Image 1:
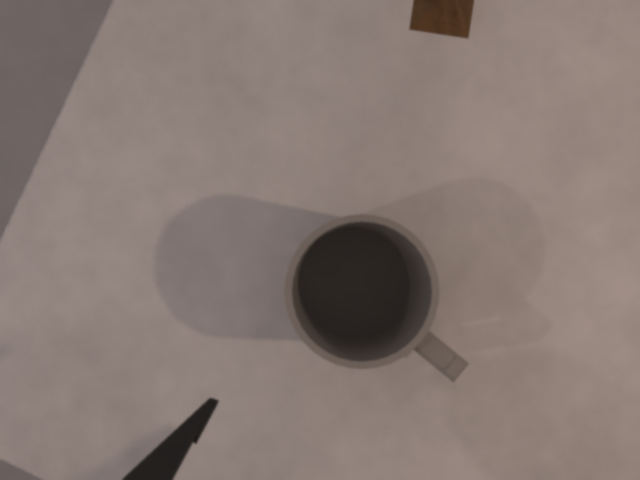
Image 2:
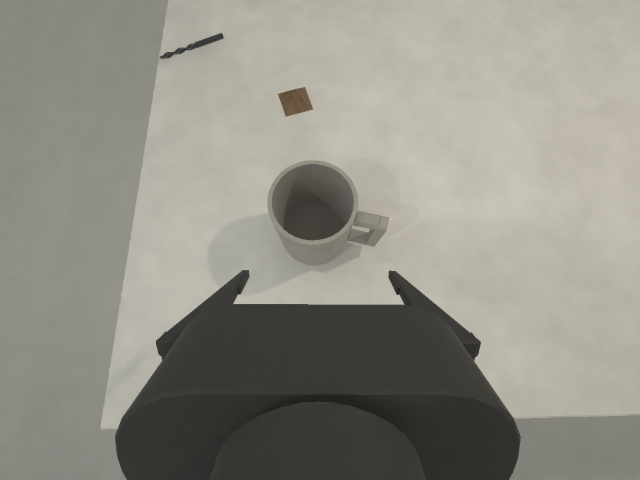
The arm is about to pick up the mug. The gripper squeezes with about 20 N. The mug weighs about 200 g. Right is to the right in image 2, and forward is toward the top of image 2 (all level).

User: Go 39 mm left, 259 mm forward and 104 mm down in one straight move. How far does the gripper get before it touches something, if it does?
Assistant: All the way
